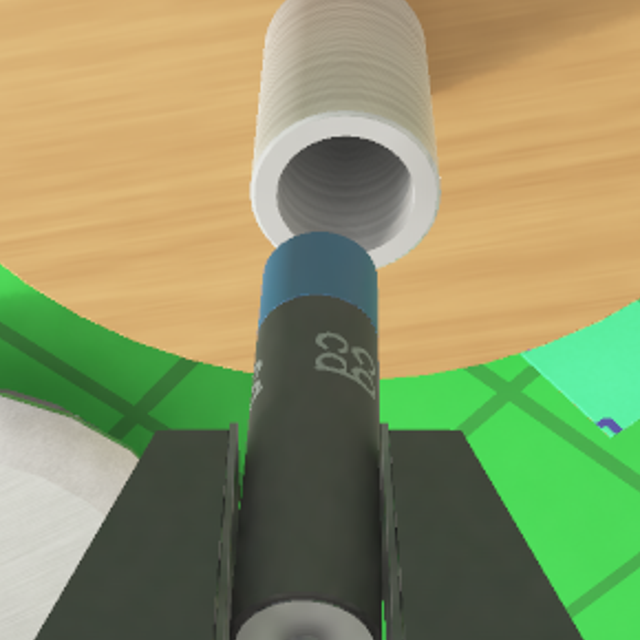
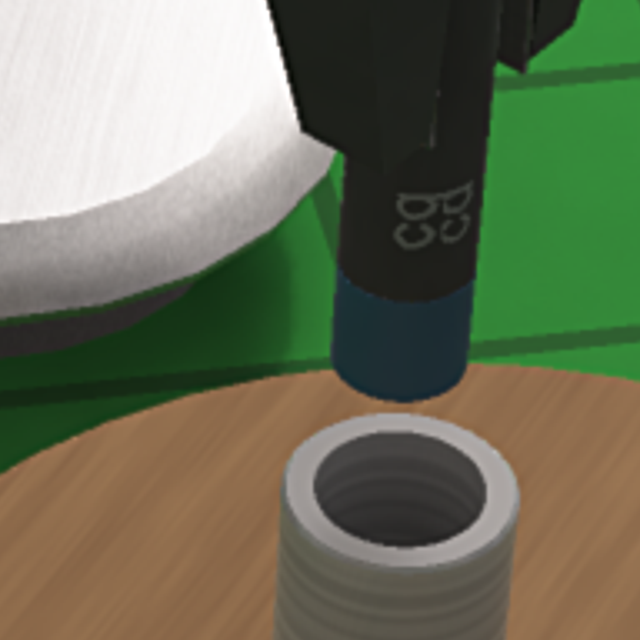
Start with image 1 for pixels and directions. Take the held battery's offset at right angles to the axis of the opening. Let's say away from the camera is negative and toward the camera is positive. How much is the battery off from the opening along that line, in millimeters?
-2.7 mm

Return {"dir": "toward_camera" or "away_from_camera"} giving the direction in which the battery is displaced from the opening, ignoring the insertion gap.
{"dir": "away_from_camera"}

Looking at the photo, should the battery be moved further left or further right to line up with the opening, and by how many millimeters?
Further right, 2.3 mm

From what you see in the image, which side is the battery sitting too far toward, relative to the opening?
The left

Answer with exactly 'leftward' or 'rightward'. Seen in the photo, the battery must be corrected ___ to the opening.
rightward
